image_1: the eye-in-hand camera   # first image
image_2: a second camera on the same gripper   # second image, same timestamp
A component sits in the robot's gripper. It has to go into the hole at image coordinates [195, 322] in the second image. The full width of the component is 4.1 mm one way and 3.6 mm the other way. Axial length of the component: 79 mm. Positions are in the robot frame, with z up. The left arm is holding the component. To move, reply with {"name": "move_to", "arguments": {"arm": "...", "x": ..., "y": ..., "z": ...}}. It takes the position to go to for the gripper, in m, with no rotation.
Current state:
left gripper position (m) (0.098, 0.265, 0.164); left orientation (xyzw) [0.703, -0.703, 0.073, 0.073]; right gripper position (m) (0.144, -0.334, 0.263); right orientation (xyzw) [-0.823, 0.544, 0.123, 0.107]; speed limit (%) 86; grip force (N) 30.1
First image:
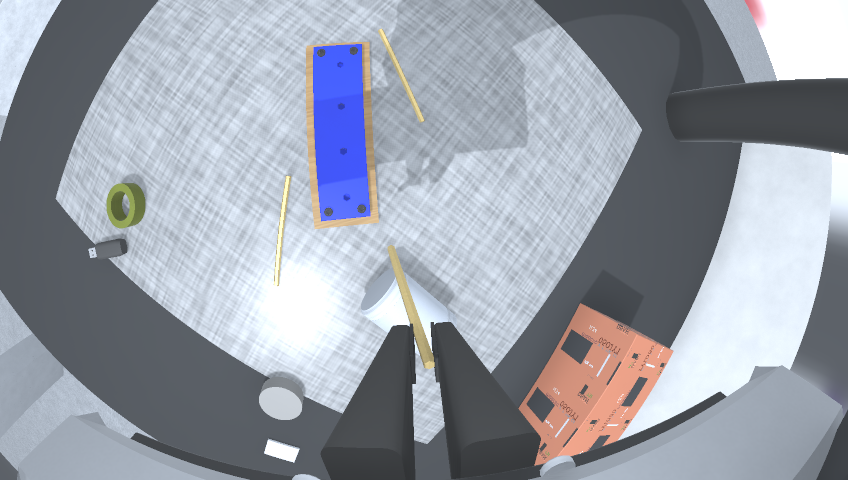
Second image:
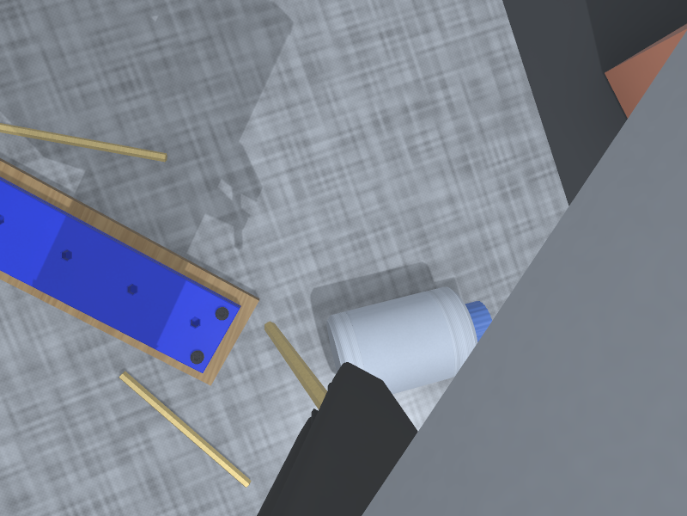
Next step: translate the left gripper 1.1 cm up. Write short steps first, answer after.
Now at (0.098, 0.265, 0.164)
Move by (0.000, 0.000, 0.011)
x: 0.098 + 0.000 = 0.098
y: 0.265 + 0.000 = 0.265
z: 0.164 + 0.011 = 0.175
Answer: {"name": "move_to", "arguments": {"arm": "left", "x": 0.098, "y": 0.265, "z": 0.175}}

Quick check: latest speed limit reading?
86%
